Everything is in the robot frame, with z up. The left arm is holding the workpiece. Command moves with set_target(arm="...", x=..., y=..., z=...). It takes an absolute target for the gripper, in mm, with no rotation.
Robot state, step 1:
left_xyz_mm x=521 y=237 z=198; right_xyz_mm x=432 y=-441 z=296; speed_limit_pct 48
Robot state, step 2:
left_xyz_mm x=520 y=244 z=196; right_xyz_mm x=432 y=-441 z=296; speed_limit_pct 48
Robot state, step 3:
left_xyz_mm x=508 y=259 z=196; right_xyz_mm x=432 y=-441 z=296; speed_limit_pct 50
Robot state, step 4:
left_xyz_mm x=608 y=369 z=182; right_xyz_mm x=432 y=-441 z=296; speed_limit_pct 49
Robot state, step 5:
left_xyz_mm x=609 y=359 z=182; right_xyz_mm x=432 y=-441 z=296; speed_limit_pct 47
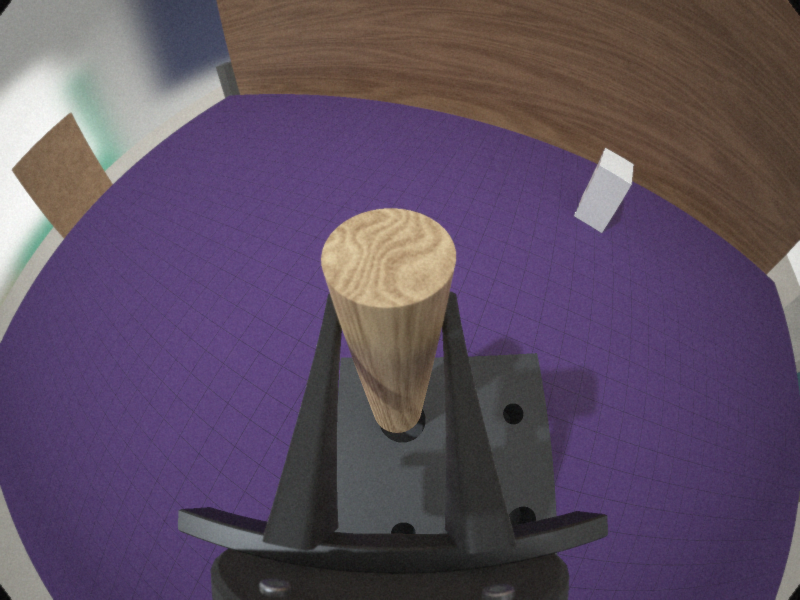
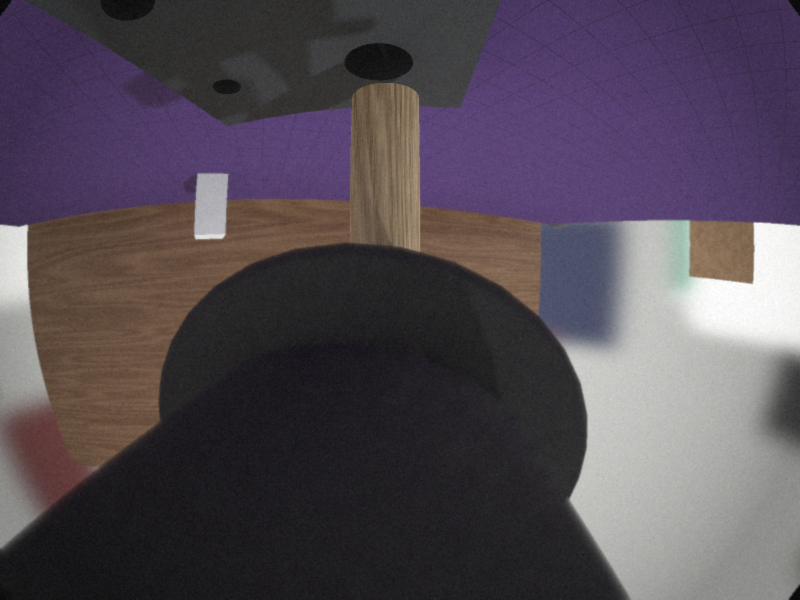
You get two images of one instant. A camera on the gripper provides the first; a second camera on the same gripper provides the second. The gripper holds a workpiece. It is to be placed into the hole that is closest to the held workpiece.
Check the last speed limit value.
47%
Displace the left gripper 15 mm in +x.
set_target(arm="left", x=624, y=359, z=182)
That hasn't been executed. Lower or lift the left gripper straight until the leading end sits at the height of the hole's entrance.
set_target(arm="left", x=609, y=359, z=165)
